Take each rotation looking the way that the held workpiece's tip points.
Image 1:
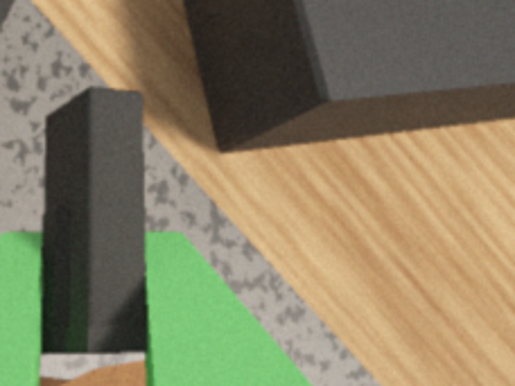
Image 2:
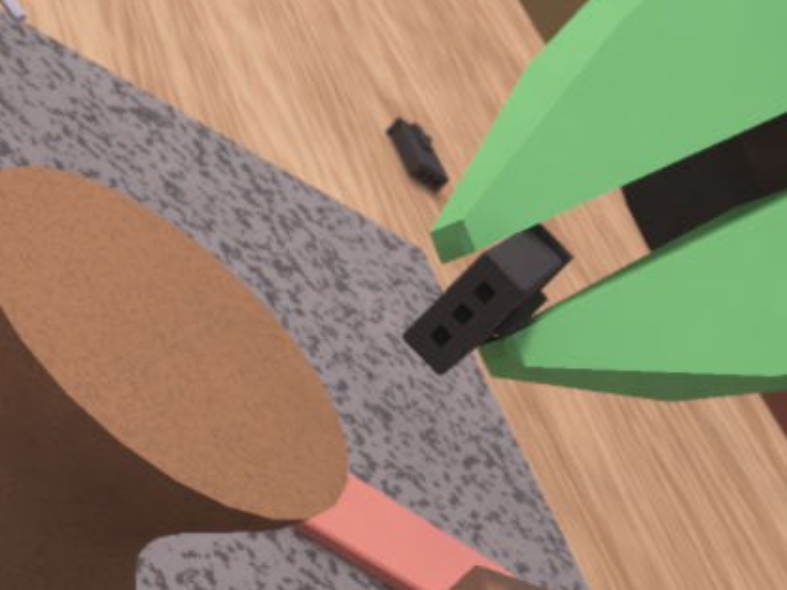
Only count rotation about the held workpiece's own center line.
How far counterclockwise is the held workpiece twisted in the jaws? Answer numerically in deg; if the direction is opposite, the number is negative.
-21.9
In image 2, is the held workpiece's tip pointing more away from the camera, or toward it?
Toward
